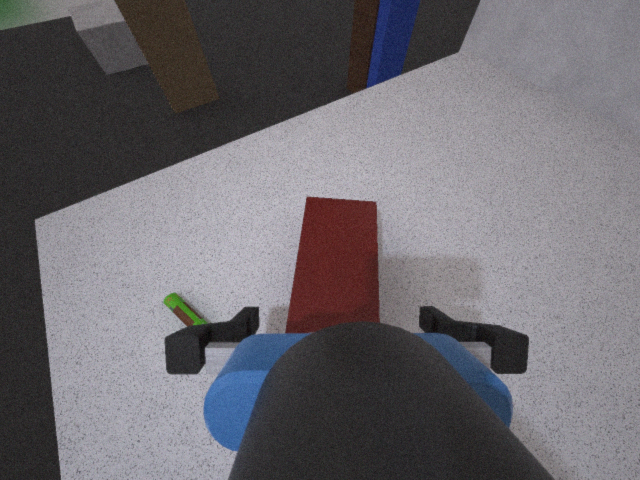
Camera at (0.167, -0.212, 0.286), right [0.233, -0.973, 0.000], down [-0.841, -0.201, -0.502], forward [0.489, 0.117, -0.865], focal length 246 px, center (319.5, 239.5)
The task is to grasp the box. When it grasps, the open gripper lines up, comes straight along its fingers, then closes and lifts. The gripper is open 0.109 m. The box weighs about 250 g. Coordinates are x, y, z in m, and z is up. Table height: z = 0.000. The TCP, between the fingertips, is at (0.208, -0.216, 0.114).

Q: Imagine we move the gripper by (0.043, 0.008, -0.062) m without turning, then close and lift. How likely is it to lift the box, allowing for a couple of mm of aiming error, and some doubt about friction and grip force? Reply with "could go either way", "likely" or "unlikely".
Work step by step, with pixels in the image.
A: Open fingertips: (280, 286) and (390, 286)
Their height above the table: 0.053 m
Way in: clear.
The fingers overlap it by 0.025 m from their tips.
Width at the pads: 0.081 m
Once gripped, the pads press on it about 5° from head-on.
Weight: about 250 g
Center of mass: (334, 285)
The pads can hold that.
Answer: likely

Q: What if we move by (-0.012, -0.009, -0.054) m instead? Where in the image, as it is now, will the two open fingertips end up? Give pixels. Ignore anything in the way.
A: (277, 347) and (406, 347)

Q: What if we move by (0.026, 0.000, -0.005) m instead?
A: (272, 283) and (417, 283)

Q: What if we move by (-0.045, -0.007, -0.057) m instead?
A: (263, 391) and (401, 391)

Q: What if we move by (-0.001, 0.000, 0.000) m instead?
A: (259, 318) and (419, 317)
